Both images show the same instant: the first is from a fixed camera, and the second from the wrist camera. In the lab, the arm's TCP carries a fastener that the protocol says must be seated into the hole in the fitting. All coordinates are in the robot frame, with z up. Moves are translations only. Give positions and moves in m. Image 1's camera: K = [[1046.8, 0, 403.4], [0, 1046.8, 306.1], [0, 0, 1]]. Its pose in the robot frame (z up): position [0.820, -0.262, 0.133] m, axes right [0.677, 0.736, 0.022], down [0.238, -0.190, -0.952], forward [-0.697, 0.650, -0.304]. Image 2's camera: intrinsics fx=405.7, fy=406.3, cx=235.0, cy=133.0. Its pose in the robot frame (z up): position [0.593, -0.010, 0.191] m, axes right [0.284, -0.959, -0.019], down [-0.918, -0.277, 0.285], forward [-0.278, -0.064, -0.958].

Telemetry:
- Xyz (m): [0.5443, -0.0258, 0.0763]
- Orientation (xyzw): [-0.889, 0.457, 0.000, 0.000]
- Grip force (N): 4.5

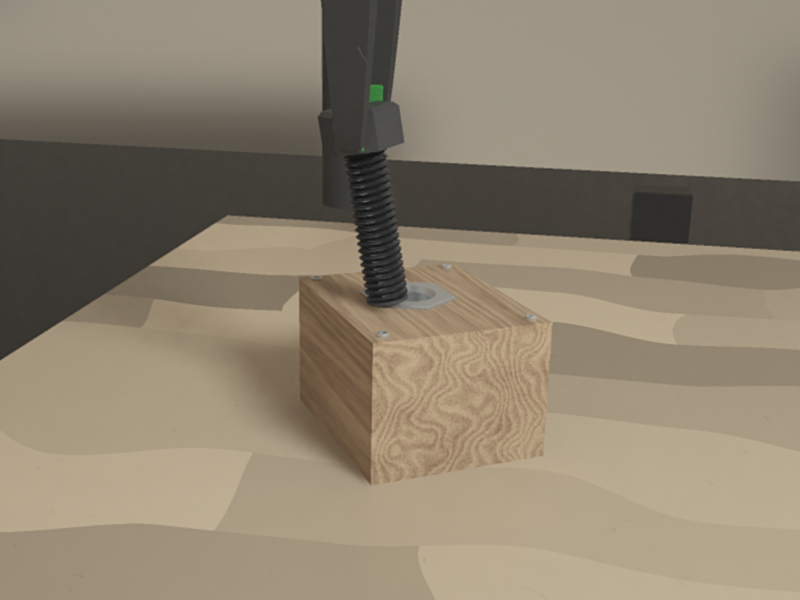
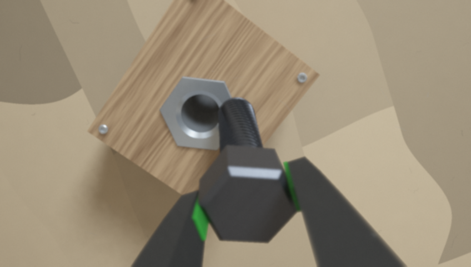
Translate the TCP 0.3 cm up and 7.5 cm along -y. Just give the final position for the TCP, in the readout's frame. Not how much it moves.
[0.5443, -0.1008, 0.0793]

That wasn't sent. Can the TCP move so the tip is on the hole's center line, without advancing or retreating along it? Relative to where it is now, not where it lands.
[-0.0055, 0.0149, 0.0000]
